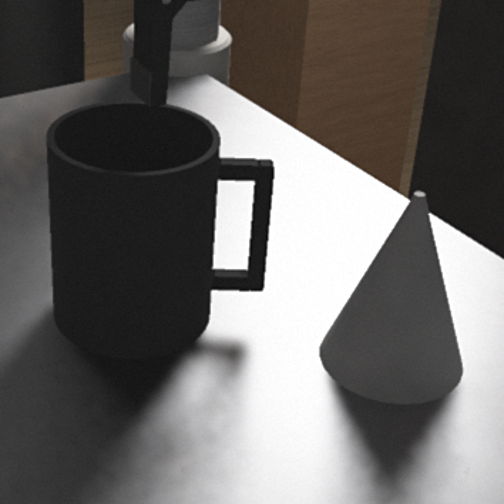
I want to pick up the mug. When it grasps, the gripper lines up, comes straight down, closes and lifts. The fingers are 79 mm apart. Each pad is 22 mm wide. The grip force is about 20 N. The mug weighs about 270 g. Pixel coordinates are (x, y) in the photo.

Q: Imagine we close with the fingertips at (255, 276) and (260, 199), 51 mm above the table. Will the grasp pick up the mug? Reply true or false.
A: true
